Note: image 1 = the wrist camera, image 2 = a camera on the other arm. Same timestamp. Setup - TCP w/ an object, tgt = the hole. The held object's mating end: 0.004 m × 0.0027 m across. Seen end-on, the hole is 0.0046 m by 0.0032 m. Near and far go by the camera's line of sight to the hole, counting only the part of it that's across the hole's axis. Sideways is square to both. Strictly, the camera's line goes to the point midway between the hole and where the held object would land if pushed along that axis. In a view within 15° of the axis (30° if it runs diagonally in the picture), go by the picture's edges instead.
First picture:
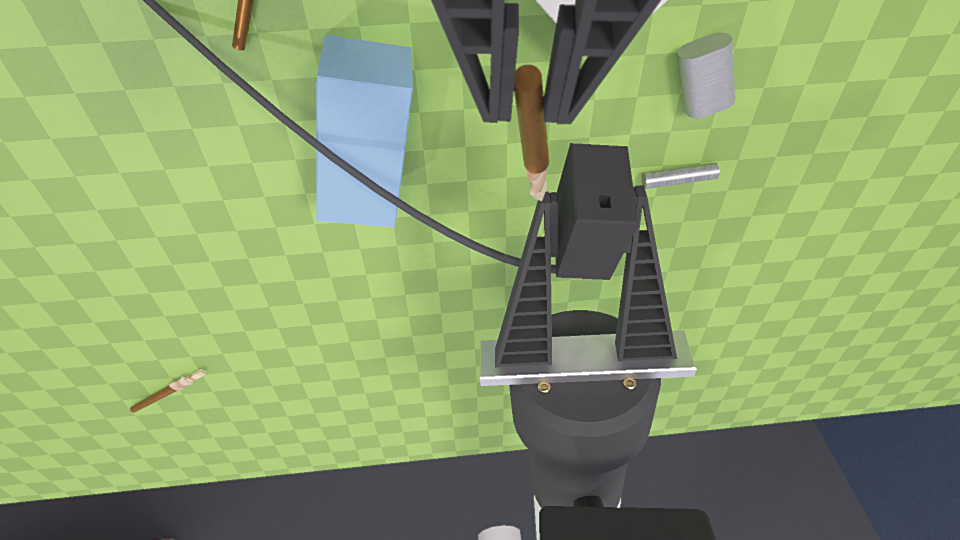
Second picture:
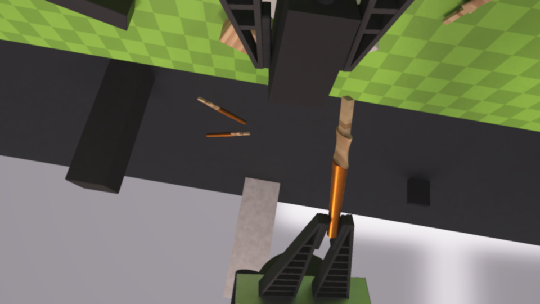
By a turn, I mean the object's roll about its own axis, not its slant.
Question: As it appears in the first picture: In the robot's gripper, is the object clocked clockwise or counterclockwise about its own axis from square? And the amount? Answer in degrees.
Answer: Clockwise, 19°
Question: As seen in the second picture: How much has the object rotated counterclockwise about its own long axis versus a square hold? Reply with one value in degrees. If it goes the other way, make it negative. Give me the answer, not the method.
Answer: +19
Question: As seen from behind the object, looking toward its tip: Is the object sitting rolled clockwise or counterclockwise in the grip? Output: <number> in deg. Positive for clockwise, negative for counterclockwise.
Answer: +19
